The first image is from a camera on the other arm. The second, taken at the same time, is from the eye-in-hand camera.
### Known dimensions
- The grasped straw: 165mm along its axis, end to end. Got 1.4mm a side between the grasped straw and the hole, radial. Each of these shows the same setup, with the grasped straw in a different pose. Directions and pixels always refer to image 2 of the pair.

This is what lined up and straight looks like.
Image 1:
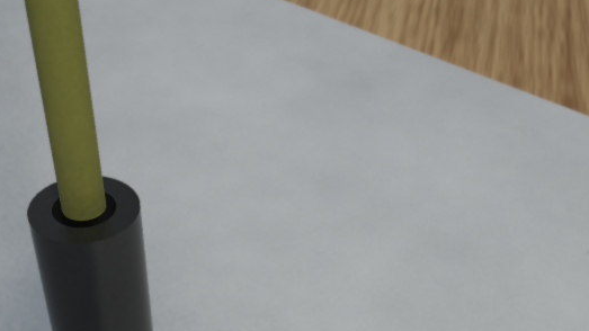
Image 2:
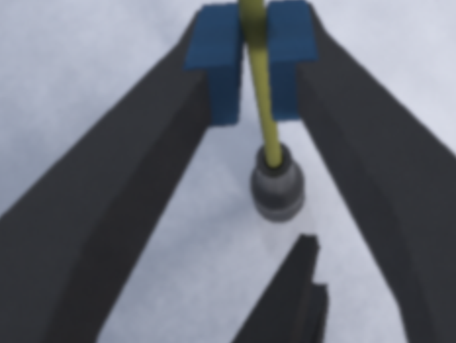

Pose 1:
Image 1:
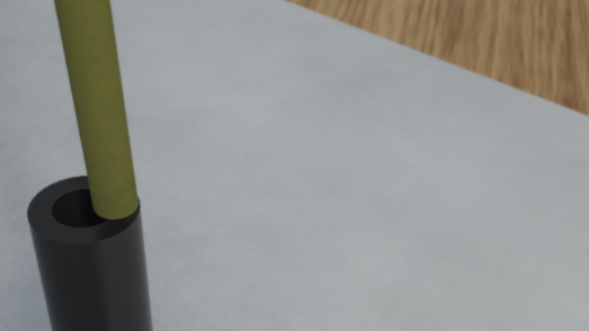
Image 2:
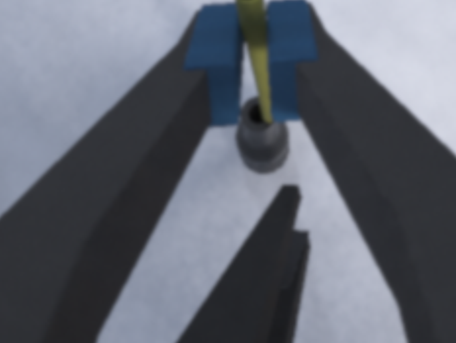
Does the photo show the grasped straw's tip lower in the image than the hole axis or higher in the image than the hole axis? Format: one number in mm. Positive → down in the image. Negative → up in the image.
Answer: +1.0
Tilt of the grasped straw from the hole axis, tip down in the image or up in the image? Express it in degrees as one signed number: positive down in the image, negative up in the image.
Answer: -4
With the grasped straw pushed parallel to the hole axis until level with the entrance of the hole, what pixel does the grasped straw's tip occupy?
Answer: (270, 116)

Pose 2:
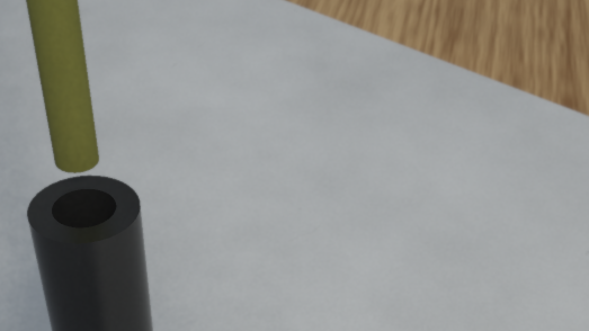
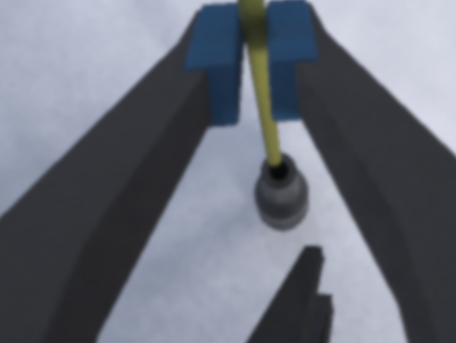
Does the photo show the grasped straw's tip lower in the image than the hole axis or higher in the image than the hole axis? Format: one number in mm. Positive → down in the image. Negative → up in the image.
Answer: -4.2
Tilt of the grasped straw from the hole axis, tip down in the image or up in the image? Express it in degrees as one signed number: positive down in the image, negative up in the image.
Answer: 0
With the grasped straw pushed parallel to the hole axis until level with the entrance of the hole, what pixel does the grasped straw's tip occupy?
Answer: (274, 160)

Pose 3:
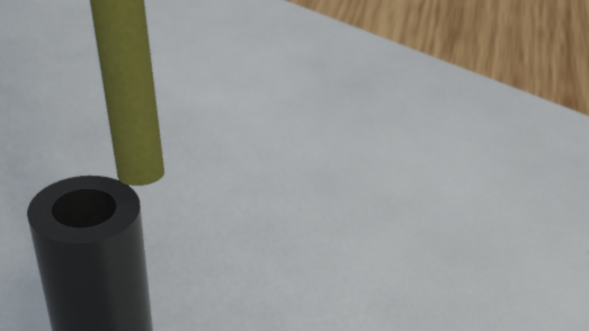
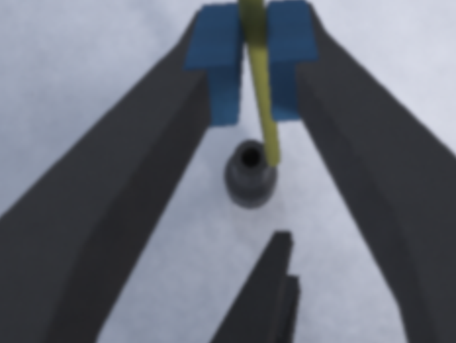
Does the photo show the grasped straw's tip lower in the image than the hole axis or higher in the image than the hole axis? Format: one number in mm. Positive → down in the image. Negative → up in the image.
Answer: +1.9
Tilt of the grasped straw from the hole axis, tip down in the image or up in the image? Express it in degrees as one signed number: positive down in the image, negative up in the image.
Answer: +4
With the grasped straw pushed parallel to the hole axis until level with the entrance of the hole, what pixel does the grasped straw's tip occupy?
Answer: (273, 162)
